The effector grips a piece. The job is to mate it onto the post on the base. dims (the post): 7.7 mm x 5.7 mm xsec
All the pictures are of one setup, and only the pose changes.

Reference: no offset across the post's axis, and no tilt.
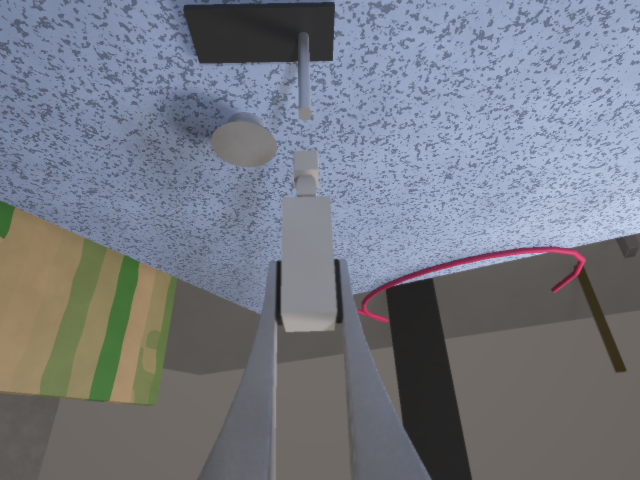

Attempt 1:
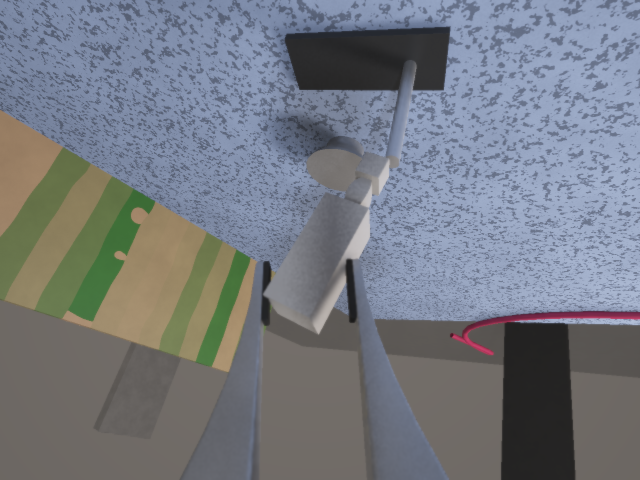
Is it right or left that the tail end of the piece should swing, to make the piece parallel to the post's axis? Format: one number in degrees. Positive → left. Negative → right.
-15

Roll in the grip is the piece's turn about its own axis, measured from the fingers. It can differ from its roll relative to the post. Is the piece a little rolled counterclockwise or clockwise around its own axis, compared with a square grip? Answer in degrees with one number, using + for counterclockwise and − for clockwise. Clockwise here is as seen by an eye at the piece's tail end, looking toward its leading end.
9

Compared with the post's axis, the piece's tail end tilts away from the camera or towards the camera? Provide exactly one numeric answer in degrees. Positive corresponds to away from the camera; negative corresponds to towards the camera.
1

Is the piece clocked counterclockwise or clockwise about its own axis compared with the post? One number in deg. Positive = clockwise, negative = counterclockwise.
4
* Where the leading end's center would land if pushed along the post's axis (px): [378, 161]
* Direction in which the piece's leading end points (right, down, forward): [0.47, -0.80, 0.36]
